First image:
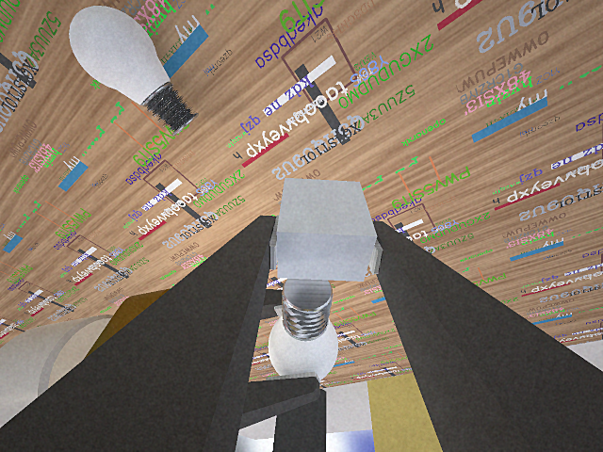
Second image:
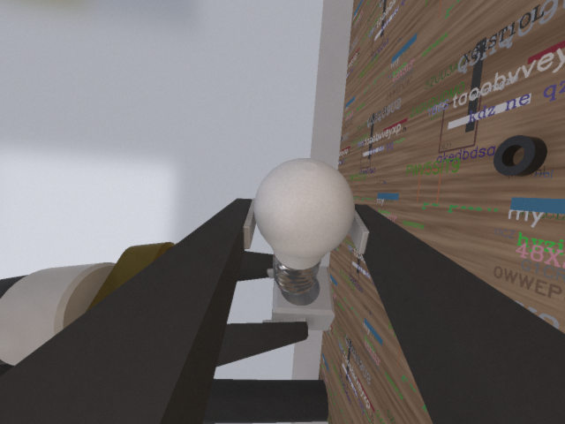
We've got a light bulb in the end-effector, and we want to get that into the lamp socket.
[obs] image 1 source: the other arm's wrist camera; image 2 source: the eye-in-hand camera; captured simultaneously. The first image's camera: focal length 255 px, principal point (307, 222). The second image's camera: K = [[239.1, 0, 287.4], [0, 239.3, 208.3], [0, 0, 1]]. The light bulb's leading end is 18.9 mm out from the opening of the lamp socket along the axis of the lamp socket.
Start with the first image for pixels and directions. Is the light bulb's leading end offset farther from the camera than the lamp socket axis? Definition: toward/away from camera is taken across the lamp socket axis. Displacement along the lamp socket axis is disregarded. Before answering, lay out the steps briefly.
The first image: leading end at (307, 288), lamp socket at (318, 254)
The second image: leading end at (294, 275), lamp socket at (299, 286)
Let g be the gap along the axis, d the offset away from the first image's camera, and s the offset to the right in the first image
s ≈ -3.2 mm
In the first image it looks 17.5 mm out along the axis: 0.71 g - 0.71 d - 0.01 s = 17.5
In the second image it looks -4.5 mm across the axis (right is positive): 0.95 d - 0.32 s = -4.5
Solving: g = 18.8 mm, d = -5.8 mm
=> no
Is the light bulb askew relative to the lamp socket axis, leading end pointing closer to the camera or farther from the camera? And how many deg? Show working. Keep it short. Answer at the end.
Leading end at (307, 288)
50 mm back along its center line: (303, 340)
If it were straight, that would be at (302, 338)
The difference has a component of 1.9 px closer to the camera
At about 1.59 px/mm, that's 1.9 / 1.59 = 1.2 mm
Its rear end leans asin(1.2 / 50) = 1° that way, so its leading end points farther from the camera
=> farther, 1°
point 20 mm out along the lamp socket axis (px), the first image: (314, 281)
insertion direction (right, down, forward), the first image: [0.06, -0.78, -0.62]
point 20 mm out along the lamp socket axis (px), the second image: (303, 269)
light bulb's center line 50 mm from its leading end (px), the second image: (302, 214)
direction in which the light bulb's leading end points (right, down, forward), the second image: [-0.06, 0.73, 0.68]
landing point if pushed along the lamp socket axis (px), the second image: (291, 291)
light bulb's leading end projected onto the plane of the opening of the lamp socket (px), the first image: (310, 262)
